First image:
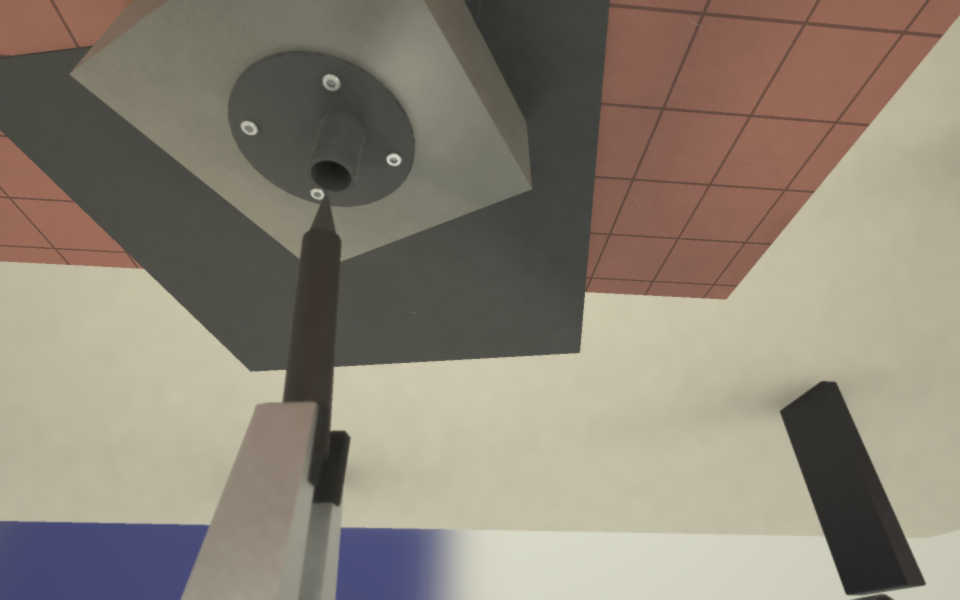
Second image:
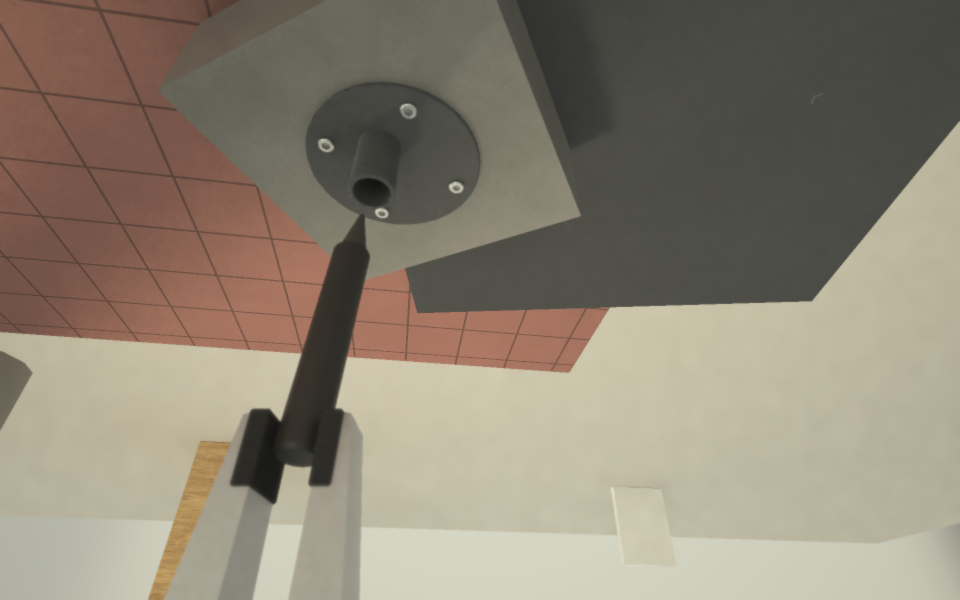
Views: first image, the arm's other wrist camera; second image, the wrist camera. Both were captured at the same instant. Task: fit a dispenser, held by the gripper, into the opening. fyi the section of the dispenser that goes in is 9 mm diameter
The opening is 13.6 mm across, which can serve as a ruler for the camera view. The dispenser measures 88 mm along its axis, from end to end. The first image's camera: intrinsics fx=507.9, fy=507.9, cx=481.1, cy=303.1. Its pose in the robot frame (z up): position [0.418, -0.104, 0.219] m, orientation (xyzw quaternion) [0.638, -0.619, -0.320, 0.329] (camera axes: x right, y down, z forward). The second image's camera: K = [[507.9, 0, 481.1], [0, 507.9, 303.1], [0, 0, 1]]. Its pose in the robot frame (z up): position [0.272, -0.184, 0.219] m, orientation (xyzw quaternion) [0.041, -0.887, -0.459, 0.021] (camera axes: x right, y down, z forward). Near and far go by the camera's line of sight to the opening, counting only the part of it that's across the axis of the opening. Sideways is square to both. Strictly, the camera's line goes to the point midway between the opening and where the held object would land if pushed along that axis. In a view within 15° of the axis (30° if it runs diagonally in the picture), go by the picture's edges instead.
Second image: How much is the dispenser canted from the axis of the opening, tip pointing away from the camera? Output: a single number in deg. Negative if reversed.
6
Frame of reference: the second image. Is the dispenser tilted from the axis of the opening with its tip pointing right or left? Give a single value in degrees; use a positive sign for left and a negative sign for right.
-3
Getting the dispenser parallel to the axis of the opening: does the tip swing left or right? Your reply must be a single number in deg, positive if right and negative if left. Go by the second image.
-3
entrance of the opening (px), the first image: (331,176)
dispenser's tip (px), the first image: (325,197)
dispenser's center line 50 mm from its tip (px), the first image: (314,323)
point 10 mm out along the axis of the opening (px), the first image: (326,196)
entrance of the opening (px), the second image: (371,192)
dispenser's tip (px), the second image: (362,215)
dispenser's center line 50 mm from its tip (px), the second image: (331,329)
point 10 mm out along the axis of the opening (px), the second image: (368,212)
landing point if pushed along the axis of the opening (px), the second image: (366,190)
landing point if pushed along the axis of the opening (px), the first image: (332,172)
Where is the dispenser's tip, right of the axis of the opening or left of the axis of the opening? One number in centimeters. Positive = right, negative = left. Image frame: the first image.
0.01
